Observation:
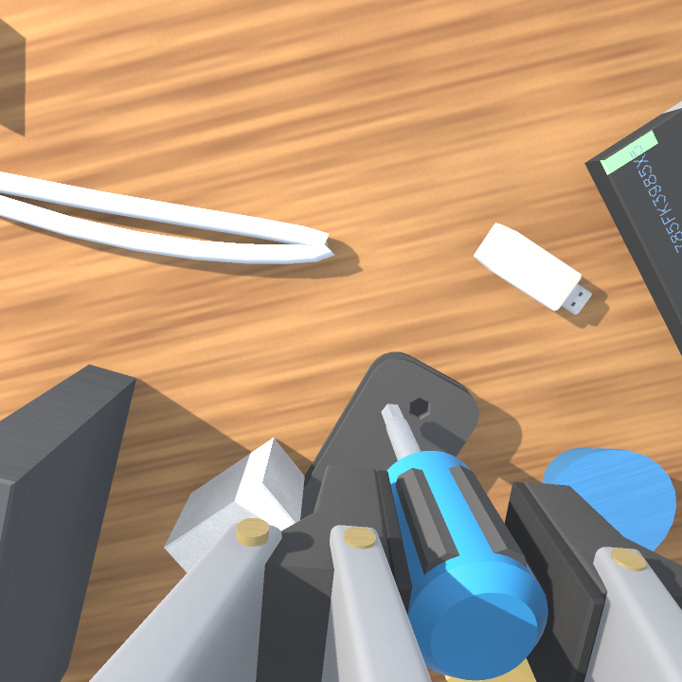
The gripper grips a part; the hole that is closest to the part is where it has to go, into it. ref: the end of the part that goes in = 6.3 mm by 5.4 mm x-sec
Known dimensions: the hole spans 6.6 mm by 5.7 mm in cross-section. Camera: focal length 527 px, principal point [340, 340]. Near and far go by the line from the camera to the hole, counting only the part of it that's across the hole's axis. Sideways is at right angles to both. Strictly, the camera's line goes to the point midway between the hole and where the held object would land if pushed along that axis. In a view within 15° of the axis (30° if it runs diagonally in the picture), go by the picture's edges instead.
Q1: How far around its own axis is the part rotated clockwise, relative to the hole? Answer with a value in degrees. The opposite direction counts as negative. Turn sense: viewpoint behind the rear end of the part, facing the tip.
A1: -23

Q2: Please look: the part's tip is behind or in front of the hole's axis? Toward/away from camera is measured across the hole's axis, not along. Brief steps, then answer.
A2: Tip at [391, 412], hole at [419, 408]
Gap along the axis ≈ 6.6 mm
Pushed straight in, it lands at [388, 404]
Its miss has a component of 14.4 px toward the viewer
Scale that way ≈ 2.99 px/mm
Offset = 14.4 / 2.99 = 4.8 mm
So: In front

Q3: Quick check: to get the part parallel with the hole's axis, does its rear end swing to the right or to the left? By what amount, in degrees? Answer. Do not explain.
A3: 2° left

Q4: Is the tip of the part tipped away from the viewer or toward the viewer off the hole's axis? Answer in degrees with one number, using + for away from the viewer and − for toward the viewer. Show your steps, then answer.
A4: If it were straight, the part would be seen about 23° from end-on
It's seen about 26° from end-on
Its rear end leans 26 - 23 = 3° away from the viewer, so its tip points toward the viewer
So: -3

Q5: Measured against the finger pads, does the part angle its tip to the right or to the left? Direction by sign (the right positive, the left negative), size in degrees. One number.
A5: -4

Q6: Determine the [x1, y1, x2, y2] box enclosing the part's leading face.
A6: [381, 403, 401, 420]

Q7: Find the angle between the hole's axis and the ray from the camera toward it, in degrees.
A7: 23

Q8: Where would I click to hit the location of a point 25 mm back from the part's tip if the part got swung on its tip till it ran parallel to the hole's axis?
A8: [401, 448]

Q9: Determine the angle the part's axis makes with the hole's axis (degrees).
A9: 4
